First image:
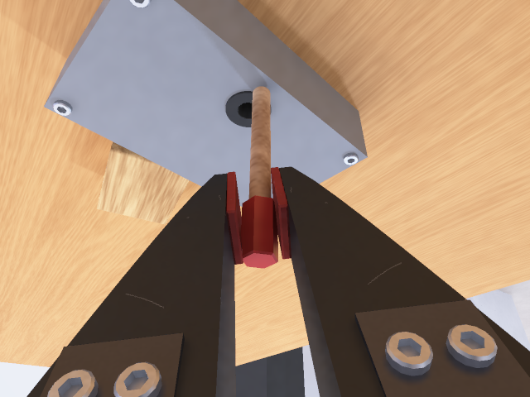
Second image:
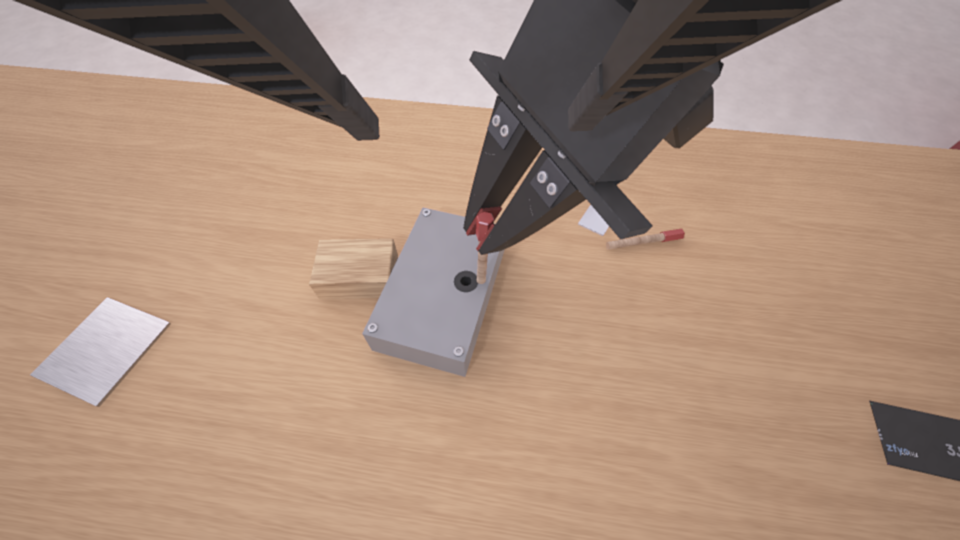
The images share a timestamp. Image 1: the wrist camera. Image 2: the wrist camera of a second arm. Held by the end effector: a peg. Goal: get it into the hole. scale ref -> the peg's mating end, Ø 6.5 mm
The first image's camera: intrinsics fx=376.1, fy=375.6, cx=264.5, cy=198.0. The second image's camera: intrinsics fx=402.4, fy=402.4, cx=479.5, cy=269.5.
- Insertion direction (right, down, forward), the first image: [0.00, -0.83, 0.56]
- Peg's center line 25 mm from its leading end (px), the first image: (260, 142)
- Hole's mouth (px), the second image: (466, 280)
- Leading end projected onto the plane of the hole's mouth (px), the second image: (481, 281)
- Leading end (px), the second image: (481, 280)
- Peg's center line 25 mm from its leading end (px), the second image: (482, 260)
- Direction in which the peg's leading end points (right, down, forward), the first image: [0.00, -0.81, 0.59]
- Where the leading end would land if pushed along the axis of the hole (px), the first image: (261, 91)
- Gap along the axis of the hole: 1.3 mm
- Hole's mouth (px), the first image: (248, 111)
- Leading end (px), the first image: (261, 93)

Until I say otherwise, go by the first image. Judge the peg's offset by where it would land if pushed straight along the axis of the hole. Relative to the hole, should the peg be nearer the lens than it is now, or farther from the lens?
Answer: Farther

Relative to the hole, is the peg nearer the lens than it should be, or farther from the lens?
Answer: Nearer
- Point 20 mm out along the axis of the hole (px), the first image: (246, 149)

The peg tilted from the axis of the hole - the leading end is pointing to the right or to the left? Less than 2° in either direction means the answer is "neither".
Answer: neither
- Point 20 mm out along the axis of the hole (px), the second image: (465, 265)

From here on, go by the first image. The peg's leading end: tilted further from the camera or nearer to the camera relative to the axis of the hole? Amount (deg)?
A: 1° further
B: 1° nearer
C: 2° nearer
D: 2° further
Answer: D

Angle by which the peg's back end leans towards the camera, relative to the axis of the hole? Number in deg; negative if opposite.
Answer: 2
